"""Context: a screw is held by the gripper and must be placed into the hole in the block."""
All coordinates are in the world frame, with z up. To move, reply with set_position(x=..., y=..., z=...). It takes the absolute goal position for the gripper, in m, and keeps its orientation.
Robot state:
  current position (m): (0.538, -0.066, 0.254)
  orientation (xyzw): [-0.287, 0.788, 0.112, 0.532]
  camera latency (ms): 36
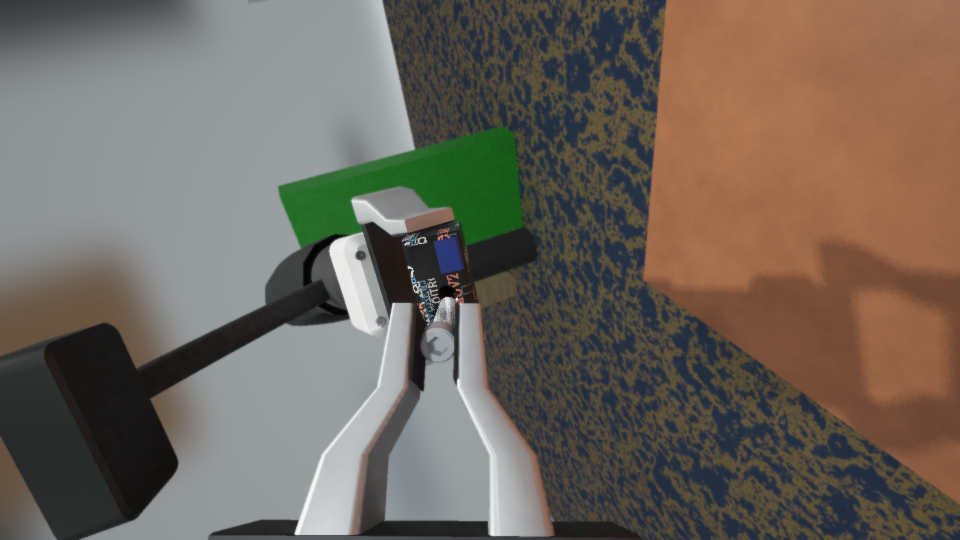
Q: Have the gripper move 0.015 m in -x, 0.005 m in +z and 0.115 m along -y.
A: set_position(x=0.523, y=-0.181, z=0.259)

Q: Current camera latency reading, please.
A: 36 ms
